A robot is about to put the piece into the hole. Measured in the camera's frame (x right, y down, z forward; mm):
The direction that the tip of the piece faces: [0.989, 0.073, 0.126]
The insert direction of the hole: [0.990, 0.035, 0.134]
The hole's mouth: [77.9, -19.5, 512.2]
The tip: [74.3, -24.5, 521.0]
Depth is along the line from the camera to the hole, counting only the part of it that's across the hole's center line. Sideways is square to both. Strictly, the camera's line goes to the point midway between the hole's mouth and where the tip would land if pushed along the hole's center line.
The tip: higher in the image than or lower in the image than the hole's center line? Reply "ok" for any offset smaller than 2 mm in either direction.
Higher
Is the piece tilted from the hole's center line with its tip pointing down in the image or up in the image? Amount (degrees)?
Down, 2°
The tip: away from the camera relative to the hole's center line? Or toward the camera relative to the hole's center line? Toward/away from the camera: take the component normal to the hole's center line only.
Away
